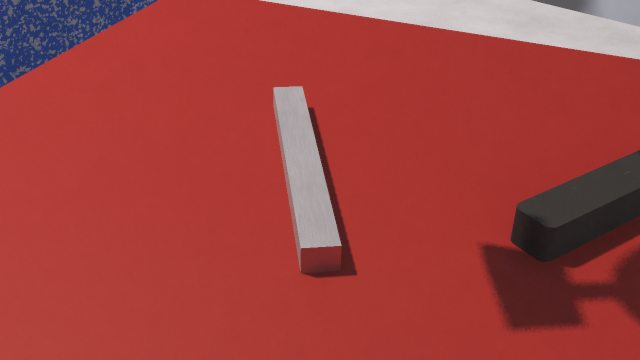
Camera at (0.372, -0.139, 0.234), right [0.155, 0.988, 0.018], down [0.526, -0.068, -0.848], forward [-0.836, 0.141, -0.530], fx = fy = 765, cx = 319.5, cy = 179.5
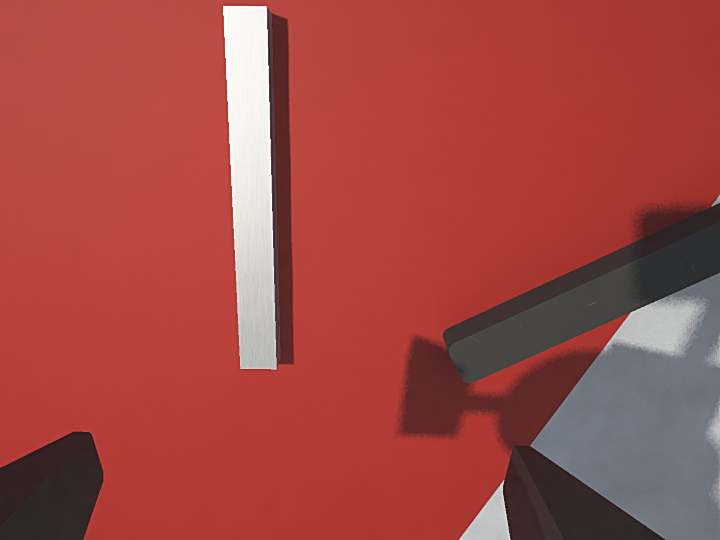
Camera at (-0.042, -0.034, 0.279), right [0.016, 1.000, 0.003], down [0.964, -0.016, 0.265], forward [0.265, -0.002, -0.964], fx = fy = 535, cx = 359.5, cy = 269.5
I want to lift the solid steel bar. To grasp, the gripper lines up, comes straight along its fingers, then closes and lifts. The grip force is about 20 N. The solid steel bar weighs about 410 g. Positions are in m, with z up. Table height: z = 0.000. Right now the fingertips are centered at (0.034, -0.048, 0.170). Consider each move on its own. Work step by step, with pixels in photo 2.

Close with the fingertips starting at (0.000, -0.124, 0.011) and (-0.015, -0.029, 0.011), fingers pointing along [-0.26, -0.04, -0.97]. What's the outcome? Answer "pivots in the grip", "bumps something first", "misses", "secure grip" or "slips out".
Open fingertips: (181, 211) and (368, 178)
Their height above the table: 0.011 m
Way in: clear.
The fingers overlap it by 0.006 m from their tips.
Width at the pads: 0.021 m
Once gripped, the pads press on it about 5° from head-on.
Weight: about 410 g
Center of mass: (255, 201)
The pads can hold that.
Answer: secure grip

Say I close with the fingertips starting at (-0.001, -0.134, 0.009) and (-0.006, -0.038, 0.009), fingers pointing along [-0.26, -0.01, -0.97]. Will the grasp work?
Open fingertips: (163, 208) and (352, 196)
Their height above the table: 0.009 m
Way in: clear.
The fingers overlap it by 0.009 m from their tips.
Width at the pads: 0.020 m
Once gripped, the pads press on it head-on.
Weight: about 410 g
Center of mass: (255, 201)
The pads can hold that.
Answer: Yes

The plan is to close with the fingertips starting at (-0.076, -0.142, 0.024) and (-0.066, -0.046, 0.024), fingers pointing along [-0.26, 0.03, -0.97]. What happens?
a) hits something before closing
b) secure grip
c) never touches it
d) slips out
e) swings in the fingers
Open fingertips: (113, 46) and (329, 67)
Their height above the table: 0.024 m
Way in: clear.
Between the pads: nothing. They close 0.007 m short of it.
Answer: c

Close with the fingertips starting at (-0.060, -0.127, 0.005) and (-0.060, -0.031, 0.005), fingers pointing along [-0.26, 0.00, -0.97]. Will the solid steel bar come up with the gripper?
Open fingertips: (165, 86) and (363, 83)
Their height above the table: 0.005 m
Way in: clear.
The fingers overlap it by 0.013 m from their tips.
Width at the pads: 0.020 m
Once gripped, the pads press on it head-on.
Weight: about 410 g
Center of mass: (255, 201)
The pads can hold that.
Answer: Yes.

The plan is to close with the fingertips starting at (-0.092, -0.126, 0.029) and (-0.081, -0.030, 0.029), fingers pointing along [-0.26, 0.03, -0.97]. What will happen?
Open fingertips: (140, 3) and (365, 27)
Their height above the table: 0.029 m
Way in: clear.
Between the pads: nothing. They close 0.013 m short of it.
Answer: The fingers miss it, and close on air.

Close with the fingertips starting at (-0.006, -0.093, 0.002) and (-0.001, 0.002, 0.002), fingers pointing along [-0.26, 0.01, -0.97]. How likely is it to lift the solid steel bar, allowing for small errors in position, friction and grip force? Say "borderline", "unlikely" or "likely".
Open fingertips: (244, 195) and (430, 202)
Their height above the table: 0.002 m
Way in: a finger hits the solid steel bar at (235, 219).
Answer: unlikely

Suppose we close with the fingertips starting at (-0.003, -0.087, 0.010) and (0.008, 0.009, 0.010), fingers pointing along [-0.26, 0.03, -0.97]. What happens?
Open fingertips: (255, 204) and (444, 222)
Their height above the table: 0.010 m
Way in: a finger hits the solid steel bar at (248, 220).
Answer: A finger hits the solid steel bar on the way in.
